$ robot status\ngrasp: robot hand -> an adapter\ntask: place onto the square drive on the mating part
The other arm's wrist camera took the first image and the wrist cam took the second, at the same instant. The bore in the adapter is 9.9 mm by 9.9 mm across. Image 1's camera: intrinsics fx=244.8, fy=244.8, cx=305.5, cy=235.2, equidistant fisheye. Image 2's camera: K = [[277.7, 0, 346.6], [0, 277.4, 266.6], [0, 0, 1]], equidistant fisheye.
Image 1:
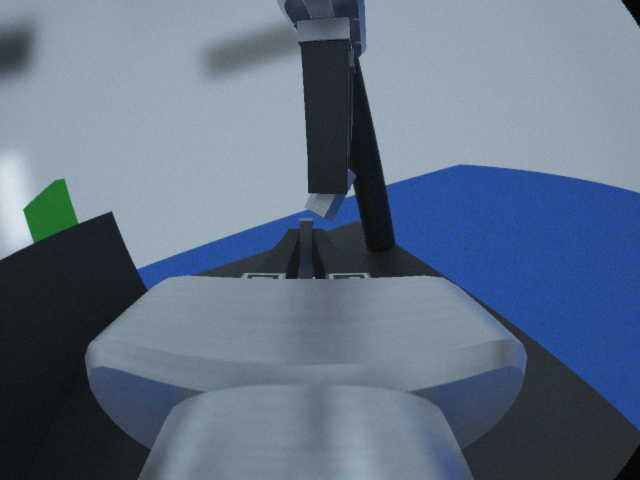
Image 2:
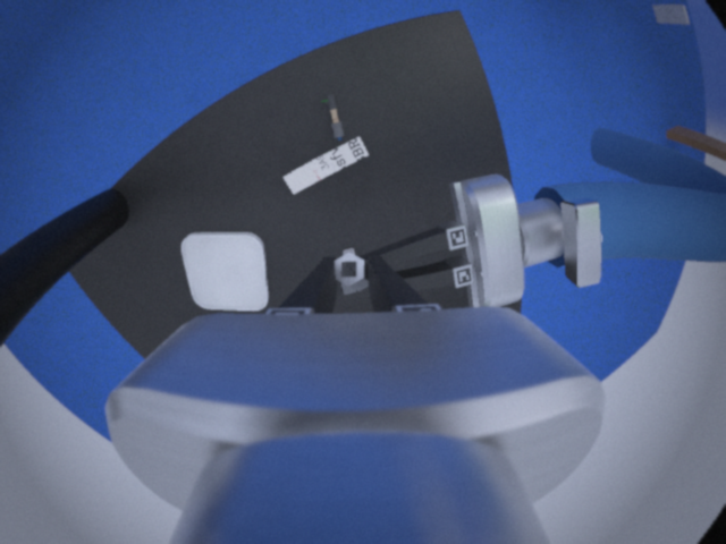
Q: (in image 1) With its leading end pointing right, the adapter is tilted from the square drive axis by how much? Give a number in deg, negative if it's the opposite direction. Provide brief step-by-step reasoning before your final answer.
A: Leading end at (318, 214)
10 mm back along its center line: (324, 201)
If it were straight, that would be at (318, 199)
The difference has a component of 6.9 px right
At about 1.5 px/mm, that's 6.9 / 1.5 = 4.6 mm
Its tail end leans asin(4.6 / 10) = 27° that way, so its leading end points left
Answer: -27
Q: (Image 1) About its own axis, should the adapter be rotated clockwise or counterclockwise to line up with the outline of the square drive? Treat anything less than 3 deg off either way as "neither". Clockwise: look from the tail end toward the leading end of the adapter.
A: Counterclockwise
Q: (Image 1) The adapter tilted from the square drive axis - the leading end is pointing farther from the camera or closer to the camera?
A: Closer
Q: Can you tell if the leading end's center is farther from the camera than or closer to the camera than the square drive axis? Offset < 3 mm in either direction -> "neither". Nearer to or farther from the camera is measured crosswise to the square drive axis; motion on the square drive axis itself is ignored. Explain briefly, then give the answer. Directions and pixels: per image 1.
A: Image 1: leading end at (318, 214), square drive at (306, 219)
Image 2: leading end at (359, 277), square drive at (348, 287)
Let g be the gap along the axis, d the offset away from image 1's camera, and s the offset to the right in image 1
s ≈ 8.3 mm
In image 1 it looks 3.4 mm out along the axis: 0.98 g + 0.22 d - 0.01 s = 3.4
In image 2 it looks 7.8 mm across the axis (right is positive): -0.97 d - 0.25 s = 7.8
Solving: g = 5.8 mm, d = -10.2 mm
Answer: Closer
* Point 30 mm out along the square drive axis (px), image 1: (306, 177)
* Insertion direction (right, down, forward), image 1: [0.00, 0.96, 0.28]
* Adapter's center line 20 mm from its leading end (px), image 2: (353, 272)
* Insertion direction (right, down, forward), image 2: [0.01, -0.26, 0.97]
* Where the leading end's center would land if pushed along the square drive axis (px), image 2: (359, 274)
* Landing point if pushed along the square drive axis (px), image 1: (317, 222)
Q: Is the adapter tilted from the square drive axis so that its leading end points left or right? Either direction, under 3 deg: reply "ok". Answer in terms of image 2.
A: Right
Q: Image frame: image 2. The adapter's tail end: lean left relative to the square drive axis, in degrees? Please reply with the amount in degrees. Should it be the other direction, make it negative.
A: 11
